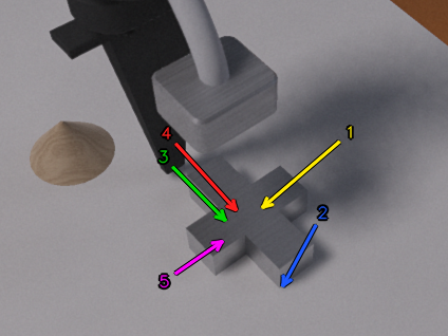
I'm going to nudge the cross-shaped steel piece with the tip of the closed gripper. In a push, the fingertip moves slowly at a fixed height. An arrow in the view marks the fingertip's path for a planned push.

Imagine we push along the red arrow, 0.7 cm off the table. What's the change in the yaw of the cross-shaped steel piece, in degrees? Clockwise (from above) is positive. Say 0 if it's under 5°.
0
